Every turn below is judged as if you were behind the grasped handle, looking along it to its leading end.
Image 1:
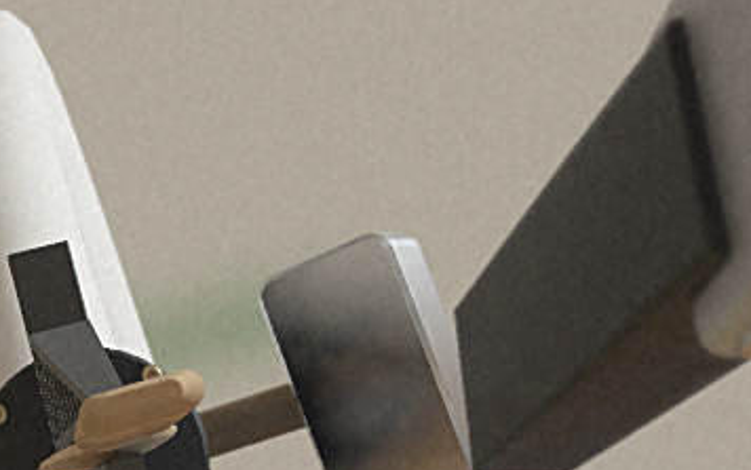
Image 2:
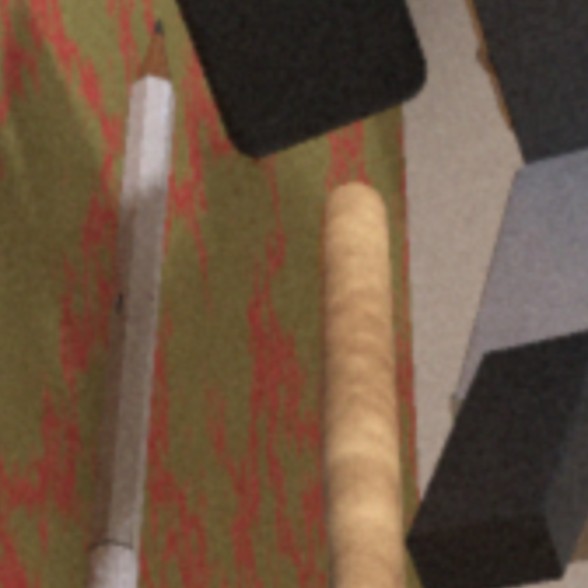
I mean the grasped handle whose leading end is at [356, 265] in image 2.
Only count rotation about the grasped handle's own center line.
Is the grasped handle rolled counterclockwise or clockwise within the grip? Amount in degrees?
2° clockwise
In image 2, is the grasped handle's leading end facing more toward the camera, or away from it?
Away
